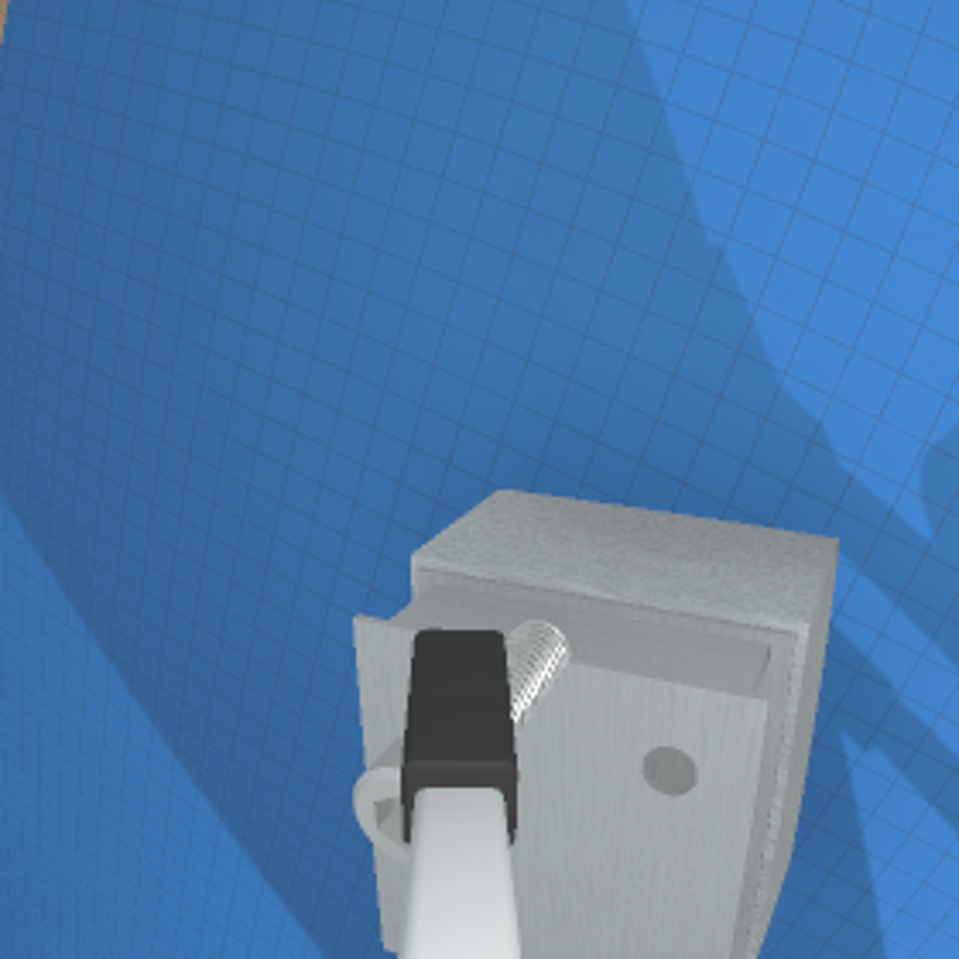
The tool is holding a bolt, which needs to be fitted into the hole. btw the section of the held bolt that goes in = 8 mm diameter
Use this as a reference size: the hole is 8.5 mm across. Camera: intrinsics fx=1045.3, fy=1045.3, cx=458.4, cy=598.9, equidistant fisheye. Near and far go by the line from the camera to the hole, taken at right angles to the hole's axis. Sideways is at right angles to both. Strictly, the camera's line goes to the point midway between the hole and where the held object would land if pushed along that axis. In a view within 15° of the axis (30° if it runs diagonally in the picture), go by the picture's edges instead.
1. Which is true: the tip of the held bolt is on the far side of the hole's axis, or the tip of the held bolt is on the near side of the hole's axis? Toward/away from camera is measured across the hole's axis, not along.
Near side
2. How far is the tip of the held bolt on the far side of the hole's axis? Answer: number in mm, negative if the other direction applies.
-17.6
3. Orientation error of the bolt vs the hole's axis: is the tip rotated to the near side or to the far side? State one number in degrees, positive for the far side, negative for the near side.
-2.8
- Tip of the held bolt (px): (541, 646)
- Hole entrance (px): (669, 771)
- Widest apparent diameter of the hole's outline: 58 px
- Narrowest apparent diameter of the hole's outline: 47 px
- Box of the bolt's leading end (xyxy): [513, 619, 570, 673]
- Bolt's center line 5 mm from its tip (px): (526, 666)
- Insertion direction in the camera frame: [0.44, -0.39, 0.81]
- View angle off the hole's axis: 36.6°
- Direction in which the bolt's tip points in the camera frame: [0.43, -0.45, 0.78]
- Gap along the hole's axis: 17.2 mm
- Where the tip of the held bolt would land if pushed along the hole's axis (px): (589, 592)
